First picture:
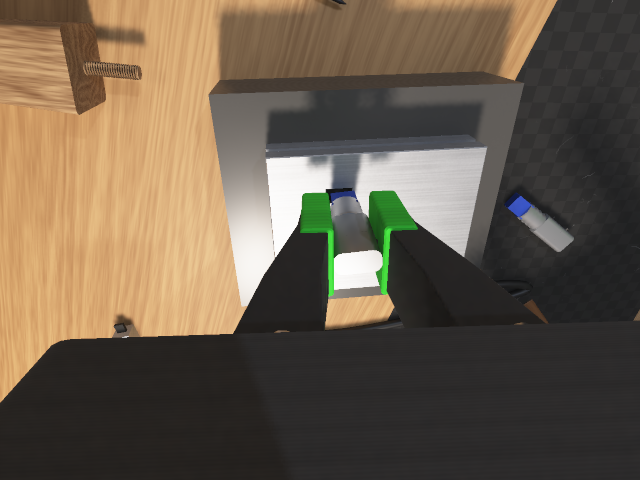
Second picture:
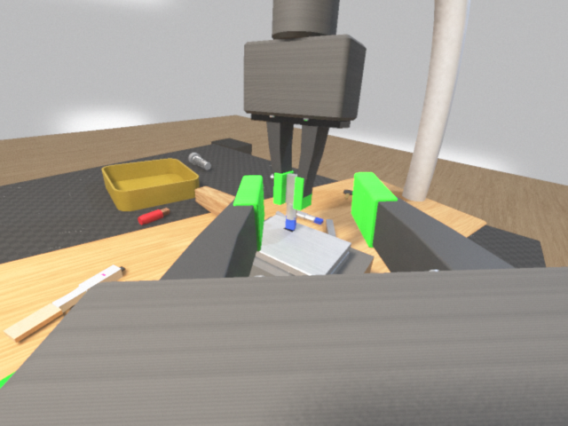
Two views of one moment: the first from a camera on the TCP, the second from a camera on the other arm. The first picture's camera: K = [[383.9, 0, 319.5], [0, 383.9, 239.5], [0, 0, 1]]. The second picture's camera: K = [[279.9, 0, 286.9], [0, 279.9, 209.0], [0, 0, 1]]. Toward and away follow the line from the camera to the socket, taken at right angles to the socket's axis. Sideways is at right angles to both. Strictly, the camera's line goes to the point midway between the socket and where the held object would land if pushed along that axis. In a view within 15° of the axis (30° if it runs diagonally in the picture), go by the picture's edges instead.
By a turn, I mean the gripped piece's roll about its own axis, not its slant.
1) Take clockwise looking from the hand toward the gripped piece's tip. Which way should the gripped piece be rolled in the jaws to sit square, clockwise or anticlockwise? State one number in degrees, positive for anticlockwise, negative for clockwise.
-5
